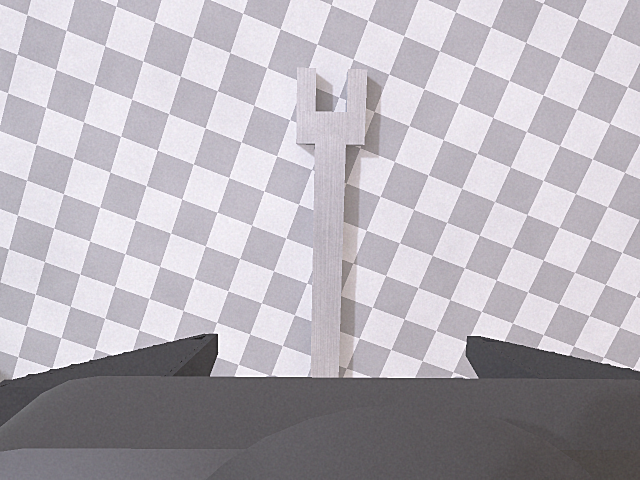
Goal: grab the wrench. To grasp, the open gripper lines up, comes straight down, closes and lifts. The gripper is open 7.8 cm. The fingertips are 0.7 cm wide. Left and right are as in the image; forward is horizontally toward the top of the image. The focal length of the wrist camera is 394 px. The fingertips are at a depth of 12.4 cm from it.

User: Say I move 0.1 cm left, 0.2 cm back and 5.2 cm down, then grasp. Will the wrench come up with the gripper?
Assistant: No.

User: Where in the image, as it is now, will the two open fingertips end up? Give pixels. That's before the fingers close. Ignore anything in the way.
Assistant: (244, 298) and (419, 300)

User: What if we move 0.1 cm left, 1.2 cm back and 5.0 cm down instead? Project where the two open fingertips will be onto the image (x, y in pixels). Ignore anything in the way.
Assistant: (243, 321) and (418, 323)

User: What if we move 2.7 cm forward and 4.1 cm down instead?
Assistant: (239, 237) and (431, 240)

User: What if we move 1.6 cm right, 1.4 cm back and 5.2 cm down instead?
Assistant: (283, 323) and (455, 324)

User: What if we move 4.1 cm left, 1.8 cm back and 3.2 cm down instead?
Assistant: (135, 351) and (331, 353)
